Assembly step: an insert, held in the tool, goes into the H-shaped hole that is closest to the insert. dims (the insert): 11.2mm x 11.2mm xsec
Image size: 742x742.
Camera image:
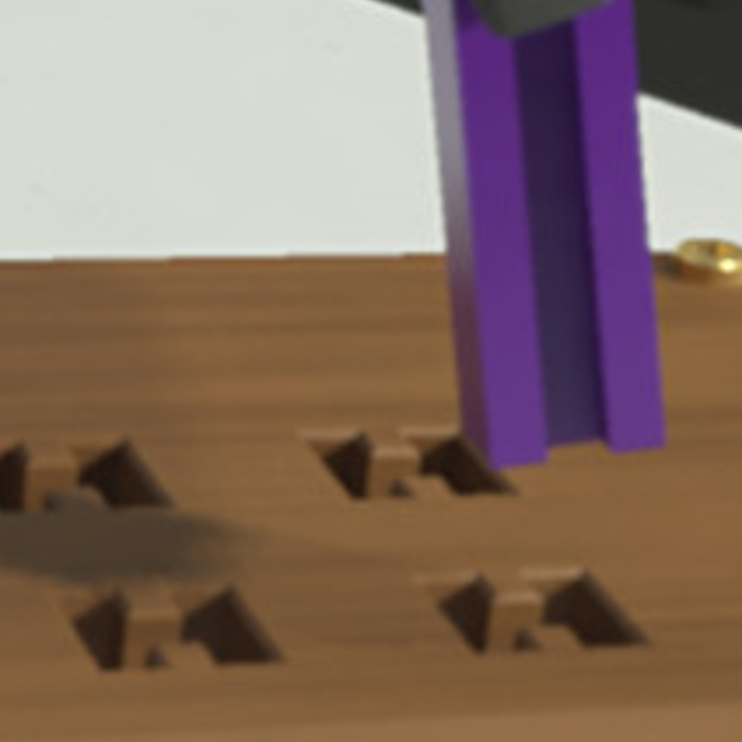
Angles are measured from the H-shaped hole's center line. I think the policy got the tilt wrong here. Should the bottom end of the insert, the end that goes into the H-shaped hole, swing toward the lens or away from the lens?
away

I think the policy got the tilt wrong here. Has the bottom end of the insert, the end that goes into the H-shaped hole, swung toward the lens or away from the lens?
toward

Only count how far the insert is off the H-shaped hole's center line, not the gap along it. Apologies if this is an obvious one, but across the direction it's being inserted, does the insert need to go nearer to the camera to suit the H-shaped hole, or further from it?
further

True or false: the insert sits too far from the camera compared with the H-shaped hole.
False

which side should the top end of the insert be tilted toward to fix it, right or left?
right

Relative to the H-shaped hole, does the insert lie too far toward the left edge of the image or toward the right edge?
It lies too far toward the right edge.
